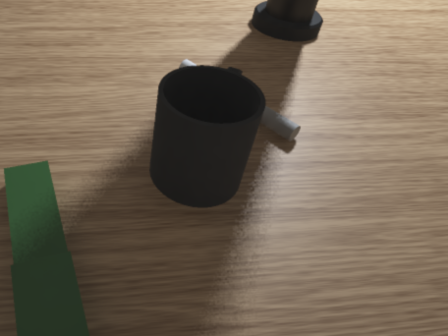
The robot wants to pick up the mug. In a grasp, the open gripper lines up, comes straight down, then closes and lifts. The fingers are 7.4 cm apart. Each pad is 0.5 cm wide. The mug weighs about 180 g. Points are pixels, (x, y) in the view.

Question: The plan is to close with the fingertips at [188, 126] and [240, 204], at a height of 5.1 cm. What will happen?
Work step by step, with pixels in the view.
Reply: Way in: clear.
The fingers overlap it by 2.8 cm from their tips.
Width at the pads: 0.5 cm
Once gripped, the pads press on it head-on.
Weight: about 180 g
Center of mass: [203, 137], 4.1 cm horizontally from the middle of where it's gripped
The pads can hold that.
Answer: It's held firmly, and lifts cleanly.
